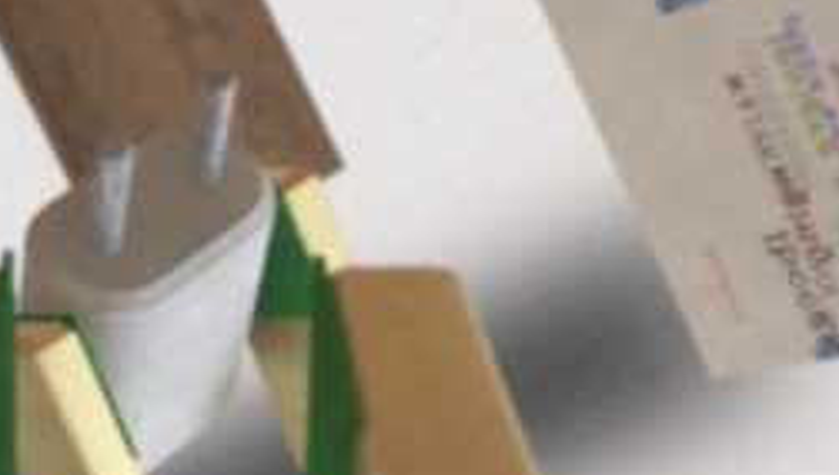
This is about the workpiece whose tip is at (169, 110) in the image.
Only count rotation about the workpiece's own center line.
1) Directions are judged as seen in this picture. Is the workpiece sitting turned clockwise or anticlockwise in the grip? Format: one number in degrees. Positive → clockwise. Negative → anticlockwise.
-3
